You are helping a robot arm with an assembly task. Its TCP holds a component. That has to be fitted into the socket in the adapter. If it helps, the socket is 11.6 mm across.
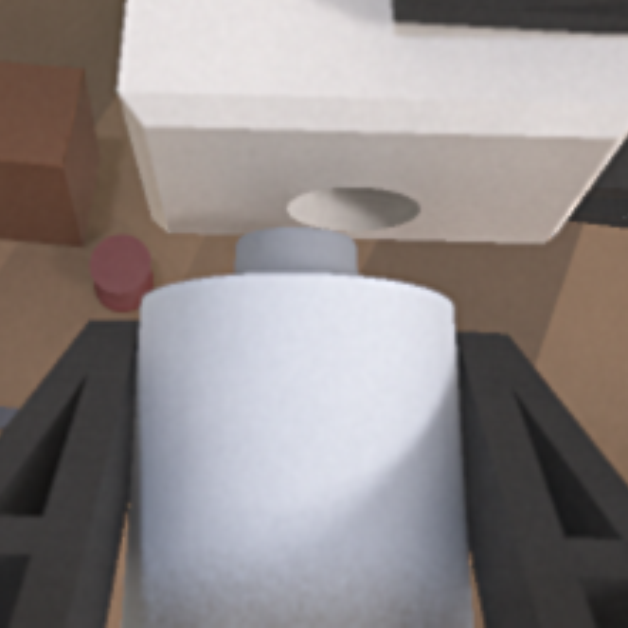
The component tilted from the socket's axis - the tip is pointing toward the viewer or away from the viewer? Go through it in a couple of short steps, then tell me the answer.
Tip at (296, 242)
20 mm back along its center line: (296, 498)
If it were straight, that would be at (293, 497)
The difference has a component of 1.6 px away from the viewer
At about 1.45 px/mm, that's 1.6 / 1.45 = 1.1 mm
Its rear end leans asin(1.1 / 20) = 3° that way, so its tip points toward the viewer
So: Toward

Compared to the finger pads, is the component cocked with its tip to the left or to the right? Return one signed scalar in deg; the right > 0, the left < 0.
-1

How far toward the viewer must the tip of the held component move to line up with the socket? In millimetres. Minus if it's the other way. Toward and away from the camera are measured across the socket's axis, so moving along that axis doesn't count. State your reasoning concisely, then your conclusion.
Tip at (296, 242), socket at (353, 210)
Gap along the axis ≈ 2.9 mm
Pushed straight in, it lands at (296, 210)
Its miss has a component of 0.5 px away from the viewer
Scale that way ≈ 3.77 px/mm
Offset = 0.5 / 3.77 = 0.1 mm
So: 0.1
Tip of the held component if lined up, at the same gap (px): (354, 242)
